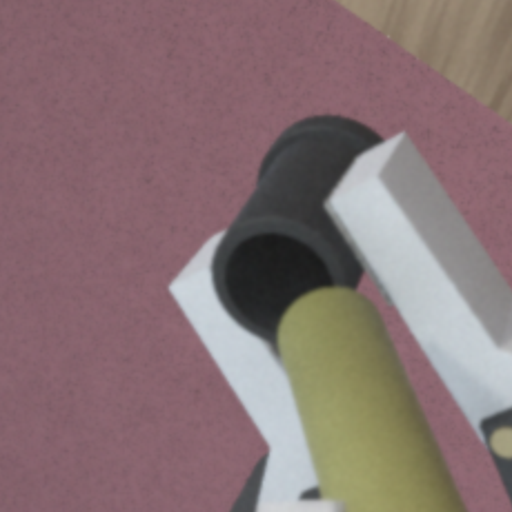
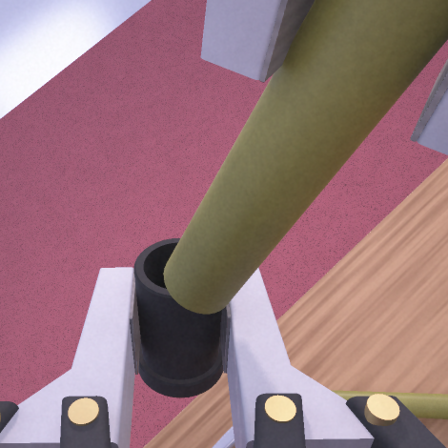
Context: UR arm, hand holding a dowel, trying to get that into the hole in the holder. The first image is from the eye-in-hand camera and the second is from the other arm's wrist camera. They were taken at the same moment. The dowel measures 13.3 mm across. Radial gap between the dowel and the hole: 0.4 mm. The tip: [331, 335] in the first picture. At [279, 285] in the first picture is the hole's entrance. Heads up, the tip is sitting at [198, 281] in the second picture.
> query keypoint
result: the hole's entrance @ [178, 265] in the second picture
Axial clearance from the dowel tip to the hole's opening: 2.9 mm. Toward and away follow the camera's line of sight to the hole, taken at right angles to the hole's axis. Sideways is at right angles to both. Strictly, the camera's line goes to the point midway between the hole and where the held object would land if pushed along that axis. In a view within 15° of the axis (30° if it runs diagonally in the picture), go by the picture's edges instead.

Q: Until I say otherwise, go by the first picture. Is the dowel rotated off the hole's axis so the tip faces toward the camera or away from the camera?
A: away
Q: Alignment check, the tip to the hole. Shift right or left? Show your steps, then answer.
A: Tip at [331, 335], hole at [279, 285]
Gap along the axis ≈ 2.9 mm
Pushed straight in, it lands at [336, 324]
Its miss has a component of 69.1 px right
Scale that way ≈ 8.14 px/mm
Offset = 69.1 / 8.14 = 8.5 mm
So: left
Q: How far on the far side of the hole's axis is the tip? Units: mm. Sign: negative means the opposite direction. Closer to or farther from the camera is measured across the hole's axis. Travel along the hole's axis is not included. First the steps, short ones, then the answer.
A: The first picture: tip at [331, 335], hole at [279, 285]
The second picture: tip at [198, 281], hole at [178, 265]
Let g be the gap along the axis, d the offset away from the first picture's camera, and s the offset to the right in the first picture
s ≈ 8.5 mm
In the first picture it looks 2.2 mm out along the axis: 0.54 g + 0.84 d - 0.05 s = 2.2
In the second picture it looks -3.0 mm out along the axis: 0.75 g - 0.35 d - 0.57 s = -3.0
Solving: g = 3.0 mm, d = 1.2 mm
So: 1.2
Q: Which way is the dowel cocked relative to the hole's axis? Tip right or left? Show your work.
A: Tip at [331, 335]
30 mm back along its center line: [383, 478]
If it were straight, that would be at [265, 481]
The difference has a component of 102.7 px right
At about 9.63 px/mm, that's 102.7 / 9.63 = 10.7 mm
Its rear end leans asin(10.7 / 30) = 21° that way, so its tip points left
So: left
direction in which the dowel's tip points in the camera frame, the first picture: [-0.24, -0.61, 0.76]
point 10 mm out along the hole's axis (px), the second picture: [178, 224]
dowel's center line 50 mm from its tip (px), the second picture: [374, 26]
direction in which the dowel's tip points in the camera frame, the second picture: [-0.32, 0.55, 0.77]
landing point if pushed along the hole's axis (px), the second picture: [198, 293]
